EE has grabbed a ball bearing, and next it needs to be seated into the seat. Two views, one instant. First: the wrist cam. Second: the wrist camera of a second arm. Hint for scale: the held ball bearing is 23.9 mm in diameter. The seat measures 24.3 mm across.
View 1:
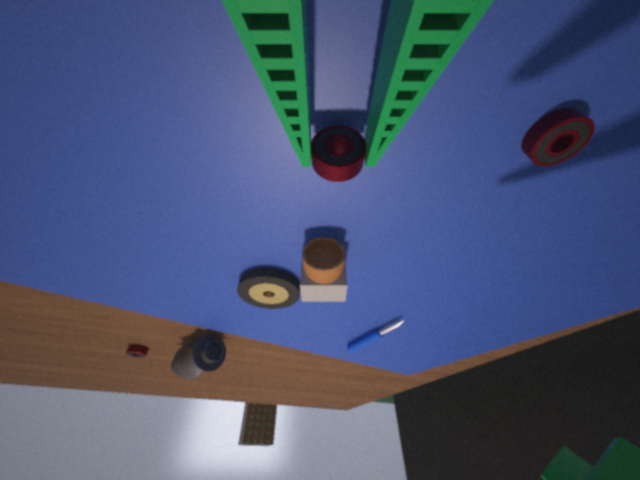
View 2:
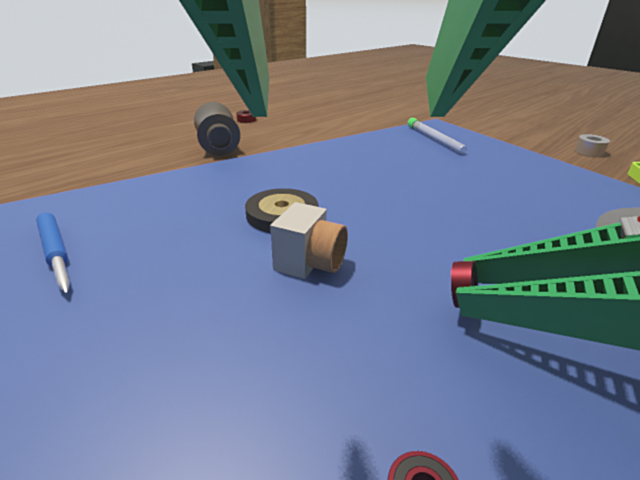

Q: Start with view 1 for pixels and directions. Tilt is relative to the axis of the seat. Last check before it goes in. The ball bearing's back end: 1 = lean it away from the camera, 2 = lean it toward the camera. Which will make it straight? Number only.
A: 1

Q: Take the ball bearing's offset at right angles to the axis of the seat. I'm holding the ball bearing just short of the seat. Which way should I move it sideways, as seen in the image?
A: Left.

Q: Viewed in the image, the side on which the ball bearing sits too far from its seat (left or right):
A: Right
